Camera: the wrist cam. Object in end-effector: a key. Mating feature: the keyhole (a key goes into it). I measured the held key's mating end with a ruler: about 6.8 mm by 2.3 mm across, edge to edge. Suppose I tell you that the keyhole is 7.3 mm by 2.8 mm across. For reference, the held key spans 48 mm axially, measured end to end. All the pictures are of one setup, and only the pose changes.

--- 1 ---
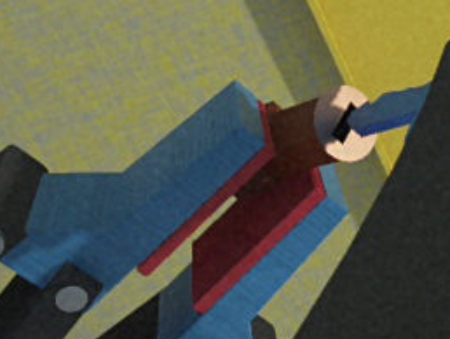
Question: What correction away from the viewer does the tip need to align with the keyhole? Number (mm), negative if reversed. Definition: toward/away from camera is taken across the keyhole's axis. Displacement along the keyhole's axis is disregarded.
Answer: 0.0
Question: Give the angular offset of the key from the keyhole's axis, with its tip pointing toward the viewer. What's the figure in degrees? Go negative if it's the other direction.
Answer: 0
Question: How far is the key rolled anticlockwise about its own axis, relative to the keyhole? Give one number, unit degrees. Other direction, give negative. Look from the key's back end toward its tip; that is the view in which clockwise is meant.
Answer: 0
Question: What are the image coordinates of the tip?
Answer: (354, 120)
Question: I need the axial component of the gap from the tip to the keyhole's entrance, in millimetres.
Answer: 2.2 mm

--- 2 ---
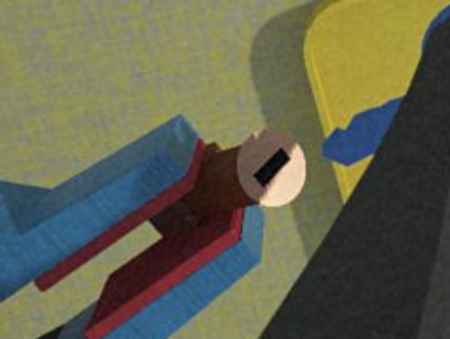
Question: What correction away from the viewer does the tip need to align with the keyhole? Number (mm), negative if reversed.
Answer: 0.1
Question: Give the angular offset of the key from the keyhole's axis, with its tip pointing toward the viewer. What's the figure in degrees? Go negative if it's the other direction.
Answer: 19
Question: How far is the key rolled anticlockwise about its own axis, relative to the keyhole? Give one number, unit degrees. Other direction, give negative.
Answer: 31
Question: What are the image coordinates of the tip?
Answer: (326, 152)
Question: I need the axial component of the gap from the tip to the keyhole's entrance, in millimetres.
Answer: 15.5 mm

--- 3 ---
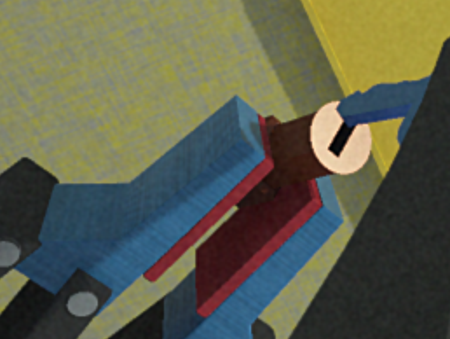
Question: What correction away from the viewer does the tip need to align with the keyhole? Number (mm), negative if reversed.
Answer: 6.2
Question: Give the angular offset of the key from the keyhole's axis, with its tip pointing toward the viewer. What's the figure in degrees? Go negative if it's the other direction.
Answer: 3
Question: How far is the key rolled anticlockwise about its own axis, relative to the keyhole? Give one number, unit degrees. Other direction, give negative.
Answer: -4
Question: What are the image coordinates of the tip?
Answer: (342, 109)
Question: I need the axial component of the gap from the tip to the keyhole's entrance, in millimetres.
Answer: 10.4 mm

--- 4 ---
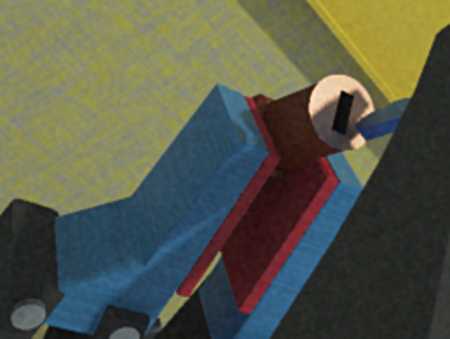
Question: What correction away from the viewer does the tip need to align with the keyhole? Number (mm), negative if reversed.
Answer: -1.6
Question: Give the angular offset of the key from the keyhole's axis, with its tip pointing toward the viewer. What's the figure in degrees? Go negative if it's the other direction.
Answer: -1
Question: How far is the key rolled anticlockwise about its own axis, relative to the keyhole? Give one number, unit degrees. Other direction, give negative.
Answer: -30
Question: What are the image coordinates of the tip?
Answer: (362, 126)
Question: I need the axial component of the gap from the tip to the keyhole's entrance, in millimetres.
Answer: 1.8 mm

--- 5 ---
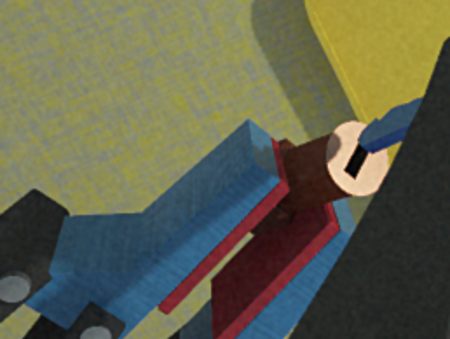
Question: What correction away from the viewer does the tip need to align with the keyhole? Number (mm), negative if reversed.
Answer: 2.1
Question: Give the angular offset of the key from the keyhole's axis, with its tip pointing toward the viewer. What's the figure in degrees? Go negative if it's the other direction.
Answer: 0
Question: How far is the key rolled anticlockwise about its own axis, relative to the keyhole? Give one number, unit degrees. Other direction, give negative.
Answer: 0
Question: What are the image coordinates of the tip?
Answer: (364, 139)
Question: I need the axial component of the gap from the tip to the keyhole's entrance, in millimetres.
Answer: 5.9 mm
